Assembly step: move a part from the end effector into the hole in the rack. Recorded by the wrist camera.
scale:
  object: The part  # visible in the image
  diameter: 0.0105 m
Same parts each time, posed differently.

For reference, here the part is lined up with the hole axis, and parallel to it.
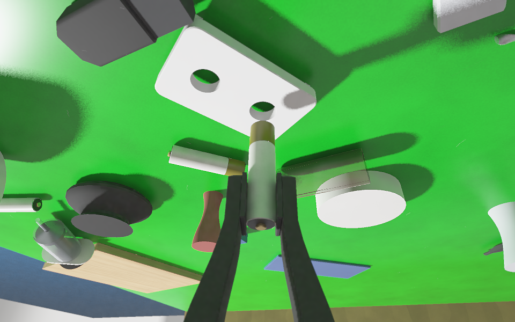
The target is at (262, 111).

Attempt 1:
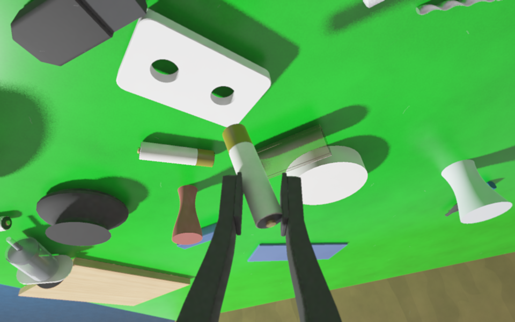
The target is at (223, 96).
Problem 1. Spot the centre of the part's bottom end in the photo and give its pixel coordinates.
(234, 131)

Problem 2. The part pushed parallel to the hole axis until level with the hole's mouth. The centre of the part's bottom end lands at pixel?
(229, 93)

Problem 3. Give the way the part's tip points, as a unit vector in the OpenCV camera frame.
[-0.33, -0.75, 0.57]

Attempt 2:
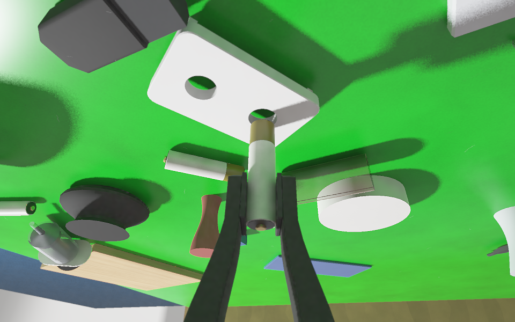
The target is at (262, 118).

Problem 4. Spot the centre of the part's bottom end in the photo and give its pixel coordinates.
(262, 126)

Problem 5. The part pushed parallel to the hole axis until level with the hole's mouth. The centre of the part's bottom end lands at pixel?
(262, 122)

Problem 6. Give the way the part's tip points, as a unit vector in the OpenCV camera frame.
[0.02, -0.83, 0.55]

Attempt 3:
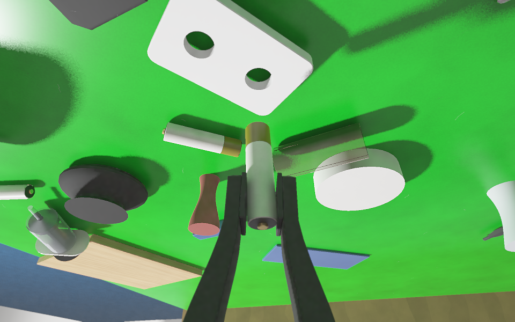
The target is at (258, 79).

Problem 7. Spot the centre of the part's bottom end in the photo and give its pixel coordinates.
(257, 129)

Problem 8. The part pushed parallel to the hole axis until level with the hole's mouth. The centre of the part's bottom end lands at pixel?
(257, 98)

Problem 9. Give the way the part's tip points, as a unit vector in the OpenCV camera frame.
[-0.04, -0.80, 0.60]

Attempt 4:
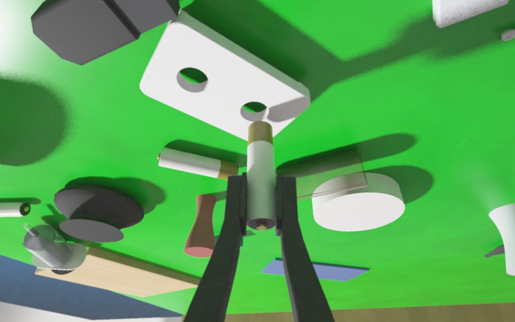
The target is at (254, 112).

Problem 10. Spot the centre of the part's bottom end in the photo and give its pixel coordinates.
(260, 128)

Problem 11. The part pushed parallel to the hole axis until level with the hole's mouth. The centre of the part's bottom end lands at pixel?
(260, 119)

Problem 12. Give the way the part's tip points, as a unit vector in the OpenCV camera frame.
[-0.01, -0.81, 0.59]

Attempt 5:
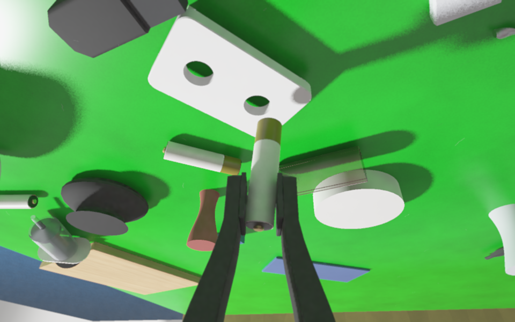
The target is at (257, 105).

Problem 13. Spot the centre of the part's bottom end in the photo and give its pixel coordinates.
(269, 124)

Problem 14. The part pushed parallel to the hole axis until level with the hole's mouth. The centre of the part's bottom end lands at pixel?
(269, 106)

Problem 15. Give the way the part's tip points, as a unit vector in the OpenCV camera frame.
[0.11, -0.86, 0.49]

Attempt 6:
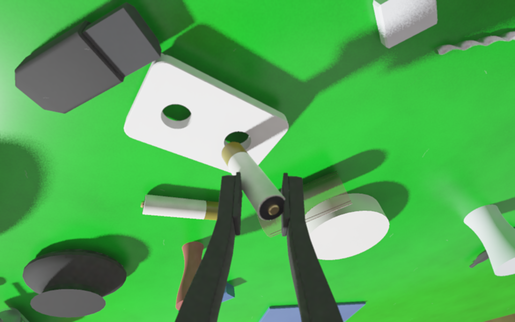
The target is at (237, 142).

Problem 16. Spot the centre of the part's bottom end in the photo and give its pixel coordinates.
(232, 152)

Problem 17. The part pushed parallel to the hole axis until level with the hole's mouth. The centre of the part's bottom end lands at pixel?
(231, 149)

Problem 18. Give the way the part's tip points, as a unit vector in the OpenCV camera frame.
[-0.37, -0.44, 0.82]

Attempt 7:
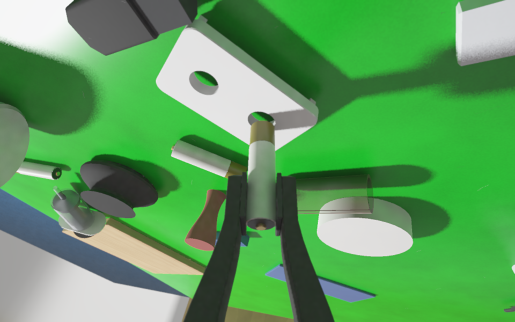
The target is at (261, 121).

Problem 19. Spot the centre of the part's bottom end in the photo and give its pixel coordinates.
(262, 128)

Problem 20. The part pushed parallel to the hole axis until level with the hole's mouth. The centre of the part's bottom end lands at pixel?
(263, 123)

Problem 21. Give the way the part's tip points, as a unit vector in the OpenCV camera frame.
[0.02, -0.81, 0.58]
